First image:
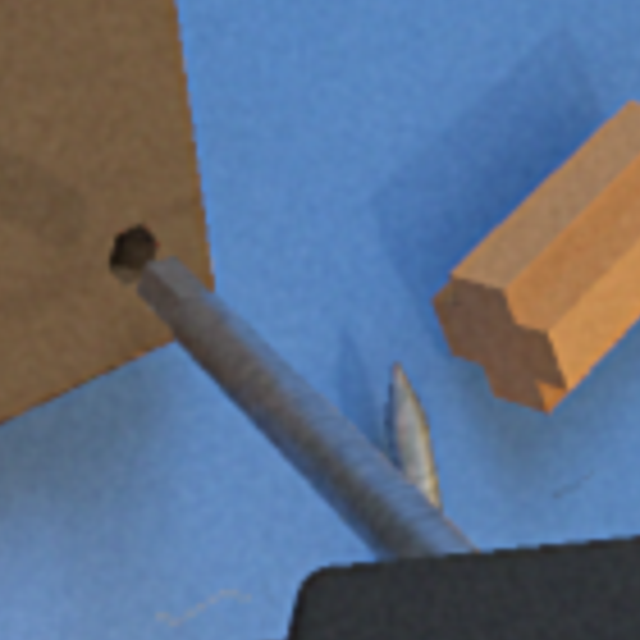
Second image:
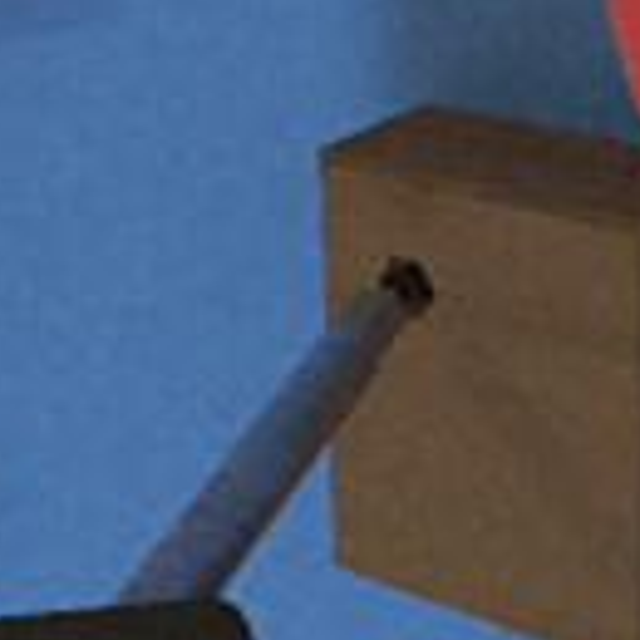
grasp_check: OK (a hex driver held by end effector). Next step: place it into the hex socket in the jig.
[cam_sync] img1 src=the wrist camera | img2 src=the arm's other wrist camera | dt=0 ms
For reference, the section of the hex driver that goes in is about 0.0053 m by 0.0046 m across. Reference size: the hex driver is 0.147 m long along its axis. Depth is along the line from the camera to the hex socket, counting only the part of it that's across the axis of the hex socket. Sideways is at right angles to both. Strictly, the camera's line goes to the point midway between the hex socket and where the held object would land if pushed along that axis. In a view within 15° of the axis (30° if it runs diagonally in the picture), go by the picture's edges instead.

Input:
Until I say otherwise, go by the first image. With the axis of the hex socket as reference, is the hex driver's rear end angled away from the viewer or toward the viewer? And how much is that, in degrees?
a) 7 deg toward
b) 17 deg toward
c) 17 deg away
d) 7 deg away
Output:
b
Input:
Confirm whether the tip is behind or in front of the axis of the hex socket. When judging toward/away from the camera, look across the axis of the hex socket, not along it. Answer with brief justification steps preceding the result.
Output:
The first image: tip at (162, 282), hex socket at (134, 255)
The second image: tip at (379, 313), hex socket at (405, 287)
Let g be the gap along the axis, d the offset away from the first image's camera, and s the offset downward in the first image
s ≈ 1.5 mm
In the first image it looks 3.1 mm out along the axis: 0.65 g + 0.76 d = 3.1
In the second image it looks 1.0 mm across the axis (down is positive): -0.93 d - 0.38 s = 1.0
Solving: g = 6.7 mm, d = -1.7 mm
Answer: In front
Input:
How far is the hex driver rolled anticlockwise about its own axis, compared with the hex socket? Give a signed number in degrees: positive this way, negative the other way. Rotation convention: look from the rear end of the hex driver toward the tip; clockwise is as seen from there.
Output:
1
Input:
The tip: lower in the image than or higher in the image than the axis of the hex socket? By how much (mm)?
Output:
Lower, 1.5 mm
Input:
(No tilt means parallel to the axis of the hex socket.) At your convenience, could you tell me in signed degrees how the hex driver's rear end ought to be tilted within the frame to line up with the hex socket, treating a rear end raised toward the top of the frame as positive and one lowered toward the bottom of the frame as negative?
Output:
+12°
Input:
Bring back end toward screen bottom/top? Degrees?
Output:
Toward screen top, 12°
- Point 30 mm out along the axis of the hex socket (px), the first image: (362, 325)
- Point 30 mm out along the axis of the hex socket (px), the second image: (172, 404)
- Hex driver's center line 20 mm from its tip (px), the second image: (308, 408)
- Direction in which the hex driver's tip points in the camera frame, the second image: [0.46, -0.25, 0.85]
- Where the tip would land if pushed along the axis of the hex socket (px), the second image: (427, 289)
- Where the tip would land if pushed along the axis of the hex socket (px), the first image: (115, 267)
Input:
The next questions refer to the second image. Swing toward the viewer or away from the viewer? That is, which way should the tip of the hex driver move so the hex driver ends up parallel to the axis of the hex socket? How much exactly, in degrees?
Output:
Toward, 18 deg
